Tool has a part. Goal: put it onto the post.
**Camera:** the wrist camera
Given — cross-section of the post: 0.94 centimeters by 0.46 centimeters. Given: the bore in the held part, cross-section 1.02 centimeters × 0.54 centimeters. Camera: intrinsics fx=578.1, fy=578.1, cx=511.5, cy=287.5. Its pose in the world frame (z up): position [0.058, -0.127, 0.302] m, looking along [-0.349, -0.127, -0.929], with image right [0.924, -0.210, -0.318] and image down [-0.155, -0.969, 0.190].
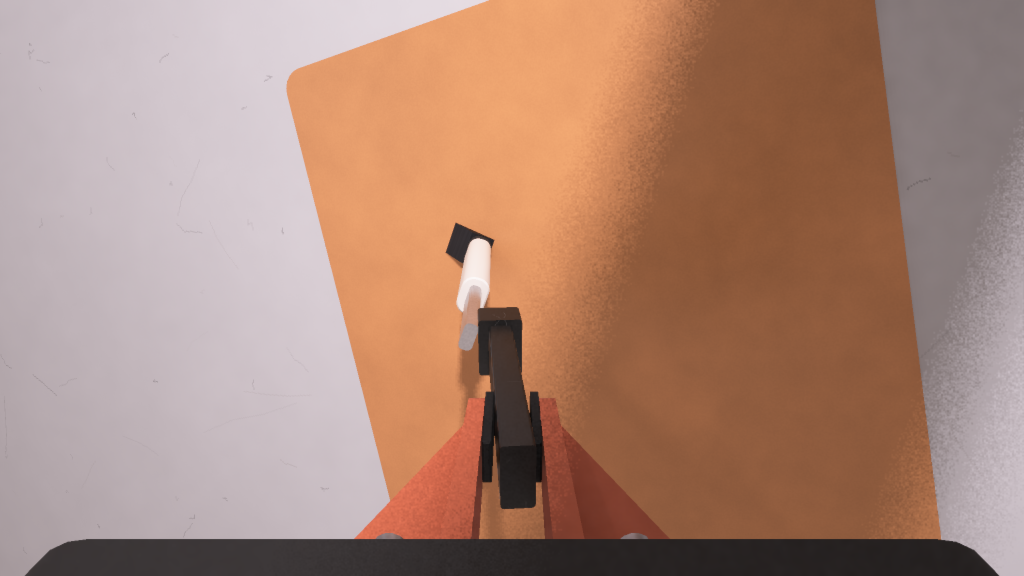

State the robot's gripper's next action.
Tilt the part's tail end 3° left, pivoting on its leading end. Roll it 20° clockwise, as seen from its tail end. Move the part 10 mm left and 2 mm away from the camera. Then guide it straight on.

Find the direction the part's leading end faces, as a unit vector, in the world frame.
[-0.35, 0.19, -0.92]

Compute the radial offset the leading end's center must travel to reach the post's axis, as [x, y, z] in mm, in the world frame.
[-9.2, 0.6, 3.1]

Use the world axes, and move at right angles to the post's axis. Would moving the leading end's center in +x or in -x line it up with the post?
-x

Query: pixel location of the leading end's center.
[498, 333]

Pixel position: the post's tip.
[468, 337]

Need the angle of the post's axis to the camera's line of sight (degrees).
24

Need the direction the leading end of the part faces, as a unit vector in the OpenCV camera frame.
[-0.07, -0.30, 0.95]

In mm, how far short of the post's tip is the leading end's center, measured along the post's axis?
1 mm

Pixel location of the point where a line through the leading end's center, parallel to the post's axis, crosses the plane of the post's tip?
[498, 332]

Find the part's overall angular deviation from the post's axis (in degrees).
3
